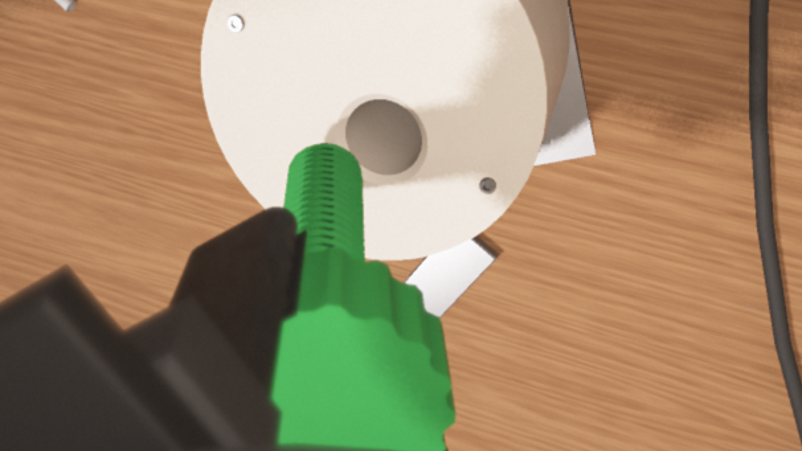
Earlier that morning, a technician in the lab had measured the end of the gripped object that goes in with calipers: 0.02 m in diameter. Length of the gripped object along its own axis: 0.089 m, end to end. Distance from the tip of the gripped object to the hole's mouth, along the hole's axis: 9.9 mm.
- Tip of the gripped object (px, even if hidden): (325, 176)
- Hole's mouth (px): (380, 141)
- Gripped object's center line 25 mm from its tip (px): (322, 225)
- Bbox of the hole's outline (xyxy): [342, 101, 419, 178]
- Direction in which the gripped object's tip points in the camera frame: [0.00, -0.60, 0.80]
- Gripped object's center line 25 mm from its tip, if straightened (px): (288, 221)
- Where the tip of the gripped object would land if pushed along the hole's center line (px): (337, 161)
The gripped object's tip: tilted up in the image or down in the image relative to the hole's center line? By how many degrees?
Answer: Up, 1°
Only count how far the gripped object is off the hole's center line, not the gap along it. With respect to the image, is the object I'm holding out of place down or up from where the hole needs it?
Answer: down
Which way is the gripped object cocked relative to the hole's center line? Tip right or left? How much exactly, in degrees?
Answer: Left, 19°
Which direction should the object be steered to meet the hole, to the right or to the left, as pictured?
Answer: It should be steered to the right.
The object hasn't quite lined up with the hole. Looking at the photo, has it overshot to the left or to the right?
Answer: It has overshot to the left.
